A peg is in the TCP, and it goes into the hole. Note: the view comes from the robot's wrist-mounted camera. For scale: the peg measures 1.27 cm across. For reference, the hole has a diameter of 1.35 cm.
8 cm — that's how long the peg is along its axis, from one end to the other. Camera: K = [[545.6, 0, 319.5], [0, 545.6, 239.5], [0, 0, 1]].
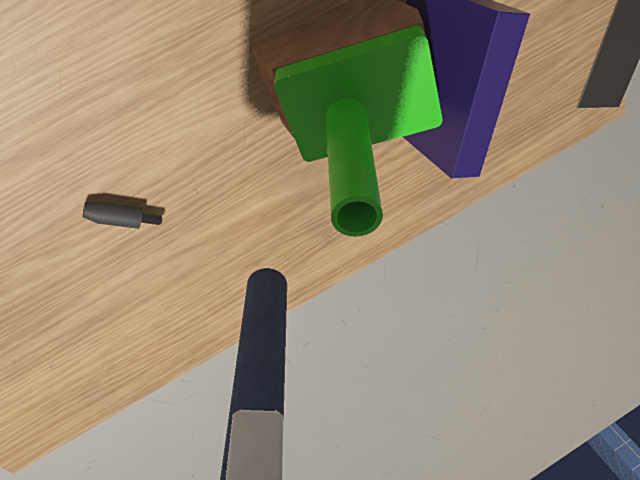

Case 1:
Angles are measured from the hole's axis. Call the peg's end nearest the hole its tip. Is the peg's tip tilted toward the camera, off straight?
No.
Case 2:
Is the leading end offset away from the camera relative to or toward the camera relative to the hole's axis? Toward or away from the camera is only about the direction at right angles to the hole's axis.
away
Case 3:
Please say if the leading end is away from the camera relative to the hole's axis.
yes
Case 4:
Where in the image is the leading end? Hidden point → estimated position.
(267, 281)
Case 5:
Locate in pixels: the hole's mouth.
(356, 217)
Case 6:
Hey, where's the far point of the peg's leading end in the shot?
(268, 293)
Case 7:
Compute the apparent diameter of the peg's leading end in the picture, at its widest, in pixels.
29 px
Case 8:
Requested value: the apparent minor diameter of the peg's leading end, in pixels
24 px
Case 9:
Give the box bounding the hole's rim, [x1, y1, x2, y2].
[336, 201, 376, 232]
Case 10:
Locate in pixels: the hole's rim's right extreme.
(376, 217)
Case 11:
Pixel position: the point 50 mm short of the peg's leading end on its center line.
(257, 401)
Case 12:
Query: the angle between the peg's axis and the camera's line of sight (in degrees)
35 deg
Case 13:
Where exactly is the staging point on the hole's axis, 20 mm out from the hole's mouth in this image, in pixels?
(361, 258)
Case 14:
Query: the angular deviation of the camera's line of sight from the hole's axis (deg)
40 deg
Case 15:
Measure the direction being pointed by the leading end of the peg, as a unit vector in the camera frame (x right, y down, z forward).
[-0.04, -0.51, 0.86]
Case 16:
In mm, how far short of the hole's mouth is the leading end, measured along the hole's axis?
20.2 mm
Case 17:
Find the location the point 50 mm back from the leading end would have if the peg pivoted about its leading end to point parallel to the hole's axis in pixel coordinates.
(256, 425)
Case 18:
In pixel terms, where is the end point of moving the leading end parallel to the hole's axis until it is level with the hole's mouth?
(270, 239)
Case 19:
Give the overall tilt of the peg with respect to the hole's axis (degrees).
11 deg
